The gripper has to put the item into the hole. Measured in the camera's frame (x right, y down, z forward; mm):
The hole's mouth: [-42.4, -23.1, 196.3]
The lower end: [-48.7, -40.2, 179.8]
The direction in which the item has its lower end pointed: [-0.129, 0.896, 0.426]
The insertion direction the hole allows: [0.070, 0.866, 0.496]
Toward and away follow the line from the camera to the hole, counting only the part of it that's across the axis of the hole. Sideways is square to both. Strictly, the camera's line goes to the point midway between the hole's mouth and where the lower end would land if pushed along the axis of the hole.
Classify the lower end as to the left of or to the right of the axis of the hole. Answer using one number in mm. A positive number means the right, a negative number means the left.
-6
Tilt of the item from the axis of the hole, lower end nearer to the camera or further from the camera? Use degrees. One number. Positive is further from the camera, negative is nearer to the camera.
-1
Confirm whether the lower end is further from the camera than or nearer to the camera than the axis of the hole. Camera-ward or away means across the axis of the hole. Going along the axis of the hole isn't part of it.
Nearer
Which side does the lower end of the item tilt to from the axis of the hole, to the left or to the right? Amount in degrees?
12° left
